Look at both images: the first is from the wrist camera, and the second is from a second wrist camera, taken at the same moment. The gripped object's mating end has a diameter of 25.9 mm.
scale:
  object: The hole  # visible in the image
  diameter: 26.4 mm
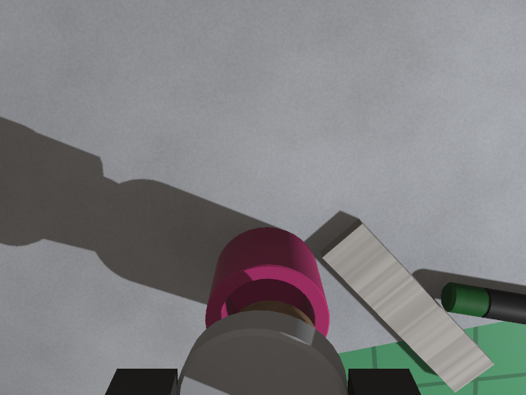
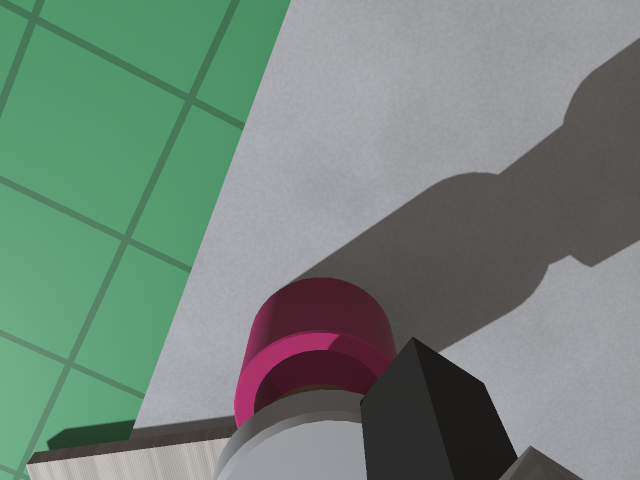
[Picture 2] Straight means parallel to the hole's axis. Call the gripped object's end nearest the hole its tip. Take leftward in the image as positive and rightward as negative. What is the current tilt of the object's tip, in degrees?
4°
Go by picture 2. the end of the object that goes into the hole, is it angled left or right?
left
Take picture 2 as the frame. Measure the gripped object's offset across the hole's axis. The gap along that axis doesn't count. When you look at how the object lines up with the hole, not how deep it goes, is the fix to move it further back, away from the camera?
No
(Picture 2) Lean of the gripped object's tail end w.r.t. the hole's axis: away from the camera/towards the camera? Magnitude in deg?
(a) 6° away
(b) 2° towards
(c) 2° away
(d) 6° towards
d
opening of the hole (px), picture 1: [267, 322]
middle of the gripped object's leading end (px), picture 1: [272, 341]
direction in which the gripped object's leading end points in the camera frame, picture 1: [0.12, -0.27, 0.95]
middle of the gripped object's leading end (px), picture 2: [317, 444]
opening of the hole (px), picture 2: [320, 410]
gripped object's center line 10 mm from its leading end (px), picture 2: [321, 473]
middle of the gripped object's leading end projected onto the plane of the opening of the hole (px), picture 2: [318, 415]
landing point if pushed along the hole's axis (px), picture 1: [271, 321]
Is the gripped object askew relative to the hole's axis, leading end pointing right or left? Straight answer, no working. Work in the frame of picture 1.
right
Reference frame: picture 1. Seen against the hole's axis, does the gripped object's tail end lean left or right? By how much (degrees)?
7° left
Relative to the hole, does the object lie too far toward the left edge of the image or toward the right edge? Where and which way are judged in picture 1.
It lies too far toward the right edge.
